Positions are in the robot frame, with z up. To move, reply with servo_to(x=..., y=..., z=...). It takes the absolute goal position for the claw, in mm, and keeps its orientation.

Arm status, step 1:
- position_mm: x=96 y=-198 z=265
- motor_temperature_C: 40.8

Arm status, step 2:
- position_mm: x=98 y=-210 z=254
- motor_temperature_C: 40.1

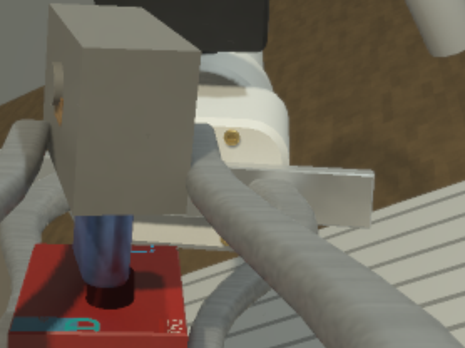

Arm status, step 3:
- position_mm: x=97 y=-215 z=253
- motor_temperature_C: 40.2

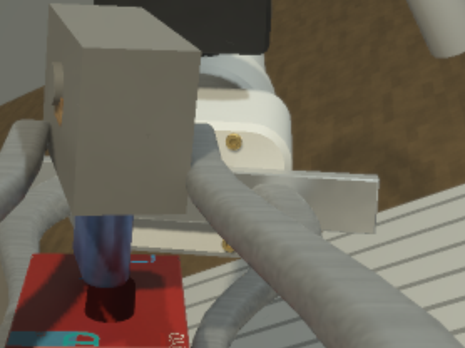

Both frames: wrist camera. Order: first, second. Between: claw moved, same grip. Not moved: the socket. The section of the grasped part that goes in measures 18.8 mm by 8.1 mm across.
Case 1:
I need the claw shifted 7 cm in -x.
servo_to(x=27, y=-215, z=253)

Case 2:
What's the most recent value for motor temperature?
40.2 C
